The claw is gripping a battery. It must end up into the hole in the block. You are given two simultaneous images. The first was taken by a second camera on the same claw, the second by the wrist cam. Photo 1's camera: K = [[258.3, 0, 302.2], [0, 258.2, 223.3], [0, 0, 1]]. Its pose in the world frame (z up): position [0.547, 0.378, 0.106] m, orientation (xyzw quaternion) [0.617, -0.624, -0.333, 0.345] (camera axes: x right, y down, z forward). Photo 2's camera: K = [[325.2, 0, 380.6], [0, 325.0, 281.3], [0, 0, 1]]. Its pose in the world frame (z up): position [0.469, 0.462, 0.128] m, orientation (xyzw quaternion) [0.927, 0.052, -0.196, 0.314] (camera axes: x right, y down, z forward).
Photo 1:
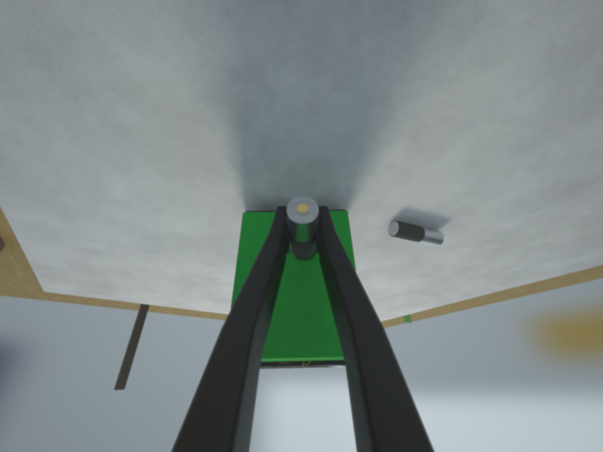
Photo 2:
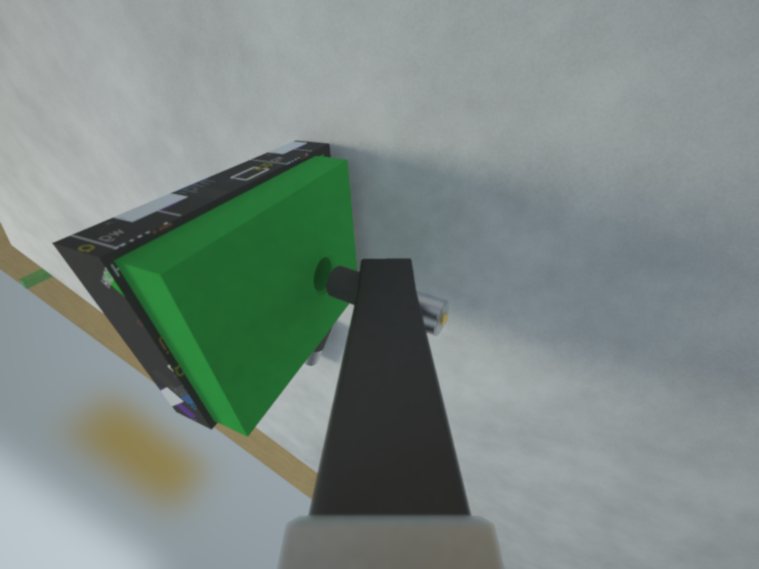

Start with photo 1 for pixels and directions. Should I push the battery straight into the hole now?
Not yet. Swing the battery's rear end 7 degrees away from the camera, pivoting on its tip. Move the battery 1 mm right and 4 mm away from the camera. Then slide it straight in.
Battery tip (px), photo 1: (302, 247)
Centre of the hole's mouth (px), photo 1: (304, 248)
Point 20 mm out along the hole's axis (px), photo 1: (304, 232)
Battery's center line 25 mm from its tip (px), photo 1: (302, 231)
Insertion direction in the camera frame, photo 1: [0.00, 0.54, 0.84]
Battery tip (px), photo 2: (335, 280)
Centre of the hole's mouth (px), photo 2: (325, 274)
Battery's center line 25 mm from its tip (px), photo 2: (385, 298)
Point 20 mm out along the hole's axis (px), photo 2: (364, 284)
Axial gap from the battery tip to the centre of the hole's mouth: 8 mm
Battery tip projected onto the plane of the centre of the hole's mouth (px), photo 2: (320, 277)
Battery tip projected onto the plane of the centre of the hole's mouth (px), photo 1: (302, 253)

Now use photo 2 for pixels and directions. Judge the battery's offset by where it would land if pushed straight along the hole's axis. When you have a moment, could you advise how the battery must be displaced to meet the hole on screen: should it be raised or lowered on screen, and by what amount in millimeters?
Raised, 1 mm

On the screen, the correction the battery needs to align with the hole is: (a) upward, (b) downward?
(a) upward
